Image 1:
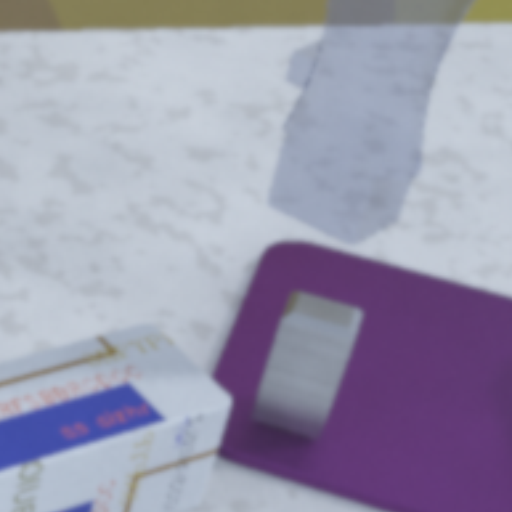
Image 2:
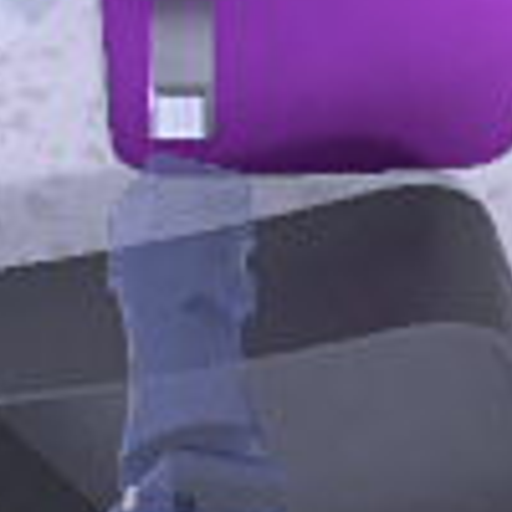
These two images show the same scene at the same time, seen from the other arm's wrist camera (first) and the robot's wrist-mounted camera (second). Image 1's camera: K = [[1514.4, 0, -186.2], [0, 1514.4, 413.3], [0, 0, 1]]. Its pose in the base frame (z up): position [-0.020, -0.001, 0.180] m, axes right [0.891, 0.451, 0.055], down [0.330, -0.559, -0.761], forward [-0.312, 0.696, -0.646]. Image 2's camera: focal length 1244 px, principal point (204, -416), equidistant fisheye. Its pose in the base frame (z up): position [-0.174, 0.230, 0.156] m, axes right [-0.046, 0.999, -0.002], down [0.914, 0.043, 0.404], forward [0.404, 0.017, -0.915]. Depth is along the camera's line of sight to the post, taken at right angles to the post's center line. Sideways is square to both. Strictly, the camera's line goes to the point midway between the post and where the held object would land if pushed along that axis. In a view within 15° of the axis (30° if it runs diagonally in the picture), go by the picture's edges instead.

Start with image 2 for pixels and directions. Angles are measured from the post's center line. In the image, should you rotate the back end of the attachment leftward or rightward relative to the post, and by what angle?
Leftward, 3°
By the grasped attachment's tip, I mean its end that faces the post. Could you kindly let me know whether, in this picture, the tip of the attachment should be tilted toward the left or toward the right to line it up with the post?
The tip should be tilted toward the right.
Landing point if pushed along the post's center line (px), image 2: (179, 101)
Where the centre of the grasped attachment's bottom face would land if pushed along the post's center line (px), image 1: (301, 303)
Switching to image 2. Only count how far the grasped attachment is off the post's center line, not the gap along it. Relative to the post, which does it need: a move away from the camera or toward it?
away
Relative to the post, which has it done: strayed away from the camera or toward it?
toward
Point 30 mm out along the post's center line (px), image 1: (375, 160)
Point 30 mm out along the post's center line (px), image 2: (177, 278)
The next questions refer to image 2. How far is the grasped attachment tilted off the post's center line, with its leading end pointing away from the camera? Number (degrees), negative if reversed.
1
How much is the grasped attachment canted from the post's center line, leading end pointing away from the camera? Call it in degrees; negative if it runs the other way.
1
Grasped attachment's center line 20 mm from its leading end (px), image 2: (182, 314)
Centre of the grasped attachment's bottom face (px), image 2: (177, 198)
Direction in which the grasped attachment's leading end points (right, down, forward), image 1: [-0.05, 0.79, 0.61]
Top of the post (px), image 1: (324, 310)
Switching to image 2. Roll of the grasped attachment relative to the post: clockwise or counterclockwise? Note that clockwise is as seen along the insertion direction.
Clockwise
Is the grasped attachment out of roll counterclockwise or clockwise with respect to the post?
Clockwise
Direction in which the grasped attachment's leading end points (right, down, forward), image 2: [-0.04, -0.38, 0.92]
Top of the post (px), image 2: (180, 118)
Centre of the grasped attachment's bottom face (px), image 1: (331, 212)
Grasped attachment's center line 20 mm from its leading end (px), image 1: (364, 103)
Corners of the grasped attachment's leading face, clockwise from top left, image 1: (263, 204), (311, 180), (399, 221), (352, 247)
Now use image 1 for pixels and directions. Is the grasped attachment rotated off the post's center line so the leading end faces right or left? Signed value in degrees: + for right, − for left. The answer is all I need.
1
